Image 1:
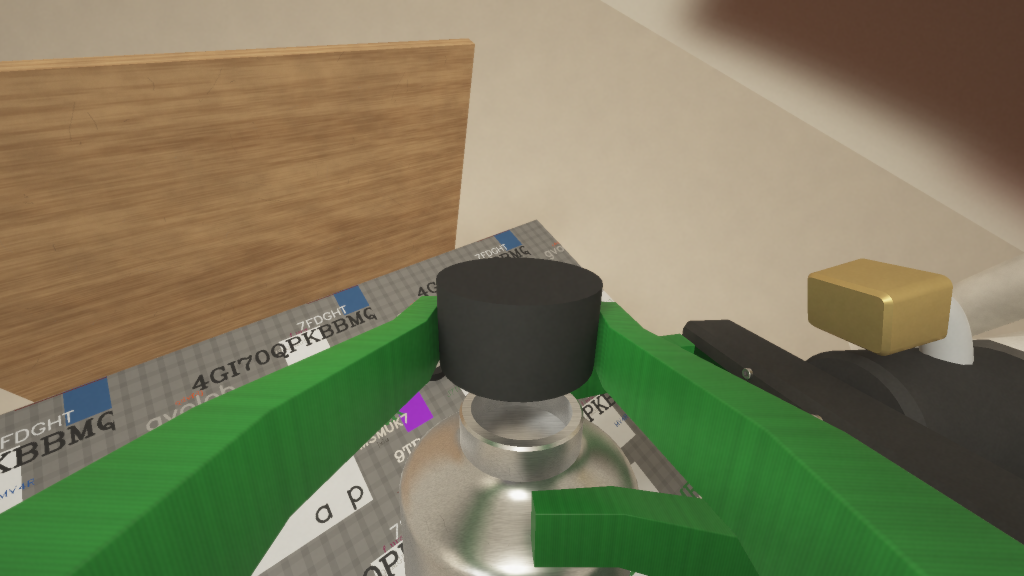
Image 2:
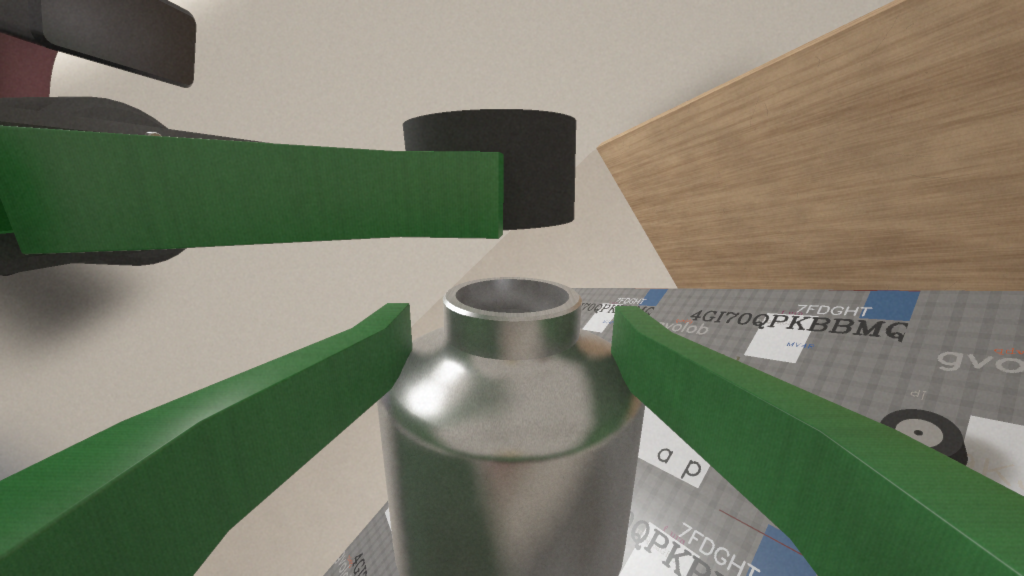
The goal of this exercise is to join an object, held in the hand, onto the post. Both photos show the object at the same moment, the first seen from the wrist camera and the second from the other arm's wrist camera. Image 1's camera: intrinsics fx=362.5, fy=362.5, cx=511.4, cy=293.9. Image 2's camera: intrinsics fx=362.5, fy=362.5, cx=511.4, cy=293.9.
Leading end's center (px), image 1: [516, 356]
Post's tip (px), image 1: [521, 406]
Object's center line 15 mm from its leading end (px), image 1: [517, 315]
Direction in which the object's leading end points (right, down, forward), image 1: [-0.03, 0.94, 0.33]
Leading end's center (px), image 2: [494, 221]
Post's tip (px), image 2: [512, 293]
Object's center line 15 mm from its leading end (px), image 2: [492, 172]
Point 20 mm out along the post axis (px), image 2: [513, 233]
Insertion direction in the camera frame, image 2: [-0.01, 0.95, 0.30]
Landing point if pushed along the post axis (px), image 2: [494, 290]
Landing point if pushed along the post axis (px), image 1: [514, 416]

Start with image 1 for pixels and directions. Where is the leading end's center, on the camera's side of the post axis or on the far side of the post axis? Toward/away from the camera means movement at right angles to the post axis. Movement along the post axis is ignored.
Camera's side

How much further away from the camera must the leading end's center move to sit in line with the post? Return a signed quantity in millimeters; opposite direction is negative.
6.5

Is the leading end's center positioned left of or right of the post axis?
Left

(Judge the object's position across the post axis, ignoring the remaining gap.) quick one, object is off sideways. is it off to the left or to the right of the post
to the left

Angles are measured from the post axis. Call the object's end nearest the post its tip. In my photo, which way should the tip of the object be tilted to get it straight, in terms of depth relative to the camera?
Toward the camera

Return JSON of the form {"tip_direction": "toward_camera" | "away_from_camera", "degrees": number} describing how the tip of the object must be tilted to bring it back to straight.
{"tip_direction": "toward_camera", "degrees": 2.4}

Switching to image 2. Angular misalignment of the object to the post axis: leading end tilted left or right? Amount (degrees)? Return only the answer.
2.4° right
